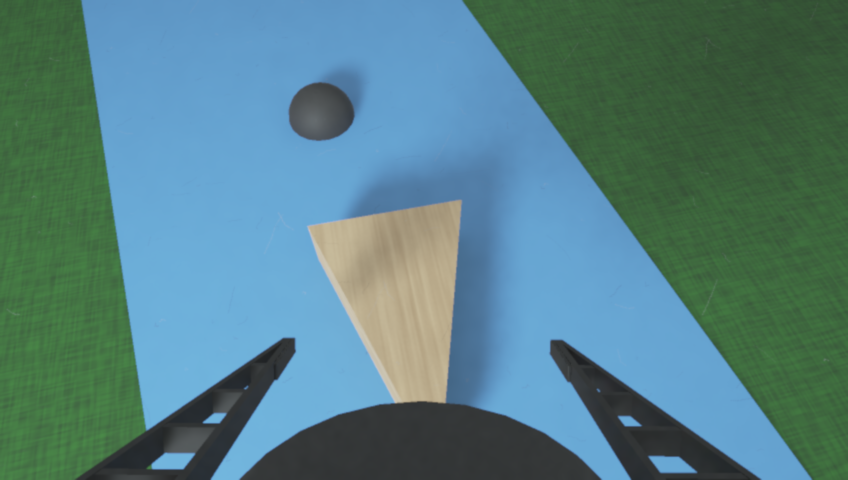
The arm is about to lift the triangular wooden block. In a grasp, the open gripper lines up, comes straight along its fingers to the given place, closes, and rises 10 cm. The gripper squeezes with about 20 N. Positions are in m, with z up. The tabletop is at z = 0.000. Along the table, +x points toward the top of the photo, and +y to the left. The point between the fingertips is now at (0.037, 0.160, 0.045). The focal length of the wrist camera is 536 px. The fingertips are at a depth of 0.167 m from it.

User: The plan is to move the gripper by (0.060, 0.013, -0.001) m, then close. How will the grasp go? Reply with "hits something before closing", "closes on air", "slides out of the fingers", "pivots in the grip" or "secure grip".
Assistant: closes on air

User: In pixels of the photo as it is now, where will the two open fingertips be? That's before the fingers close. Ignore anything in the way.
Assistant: (280, 191) and (493, 192)

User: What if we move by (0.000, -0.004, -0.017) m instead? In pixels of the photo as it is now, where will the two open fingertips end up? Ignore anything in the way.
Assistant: (317, 362) and (551, 363)

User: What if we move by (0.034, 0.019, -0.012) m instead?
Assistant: (261, 265) and (480, 267)
